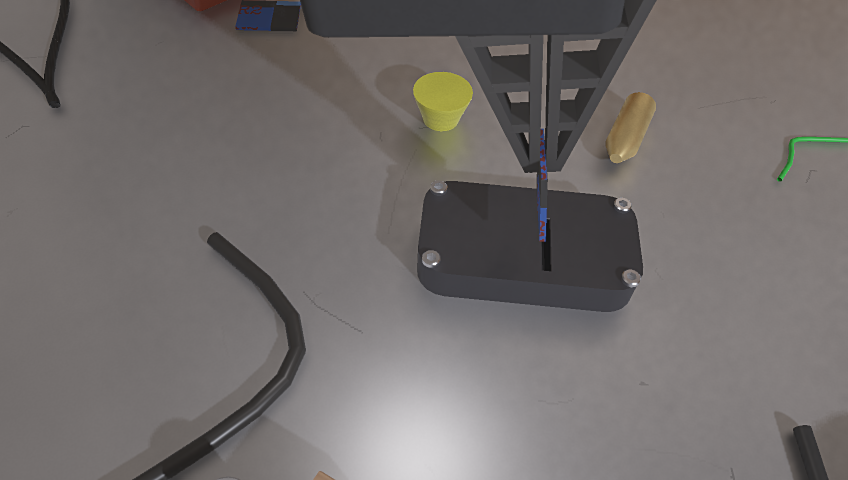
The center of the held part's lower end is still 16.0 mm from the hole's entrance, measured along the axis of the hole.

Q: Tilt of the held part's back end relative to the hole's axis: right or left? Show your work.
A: Leading end at [540, 216]
30 mm back along its center line: [542, 157]
If it were straight, that would be at [556, 158]
The difference has a component of 14.0 px left
At about 3.06 px/mm, that's 14.0 / 3.06 = 4.6 mm
Its back end leans asin(4.6 / 30) = 9° that way, so its leading end points right
=> left

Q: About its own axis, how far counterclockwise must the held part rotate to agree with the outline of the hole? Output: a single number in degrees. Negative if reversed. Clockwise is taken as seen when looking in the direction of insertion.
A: -2

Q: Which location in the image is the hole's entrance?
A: [546, 243]

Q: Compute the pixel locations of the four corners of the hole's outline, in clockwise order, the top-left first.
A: [541, 218], [549, 218], [551, 270], [542, 269]

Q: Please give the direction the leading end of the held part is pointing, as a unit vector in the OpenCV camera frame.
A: [0.12, 0.62, 0.78]

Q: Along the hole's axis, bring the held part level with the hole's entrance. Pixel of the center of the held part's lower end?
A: [533, 242]
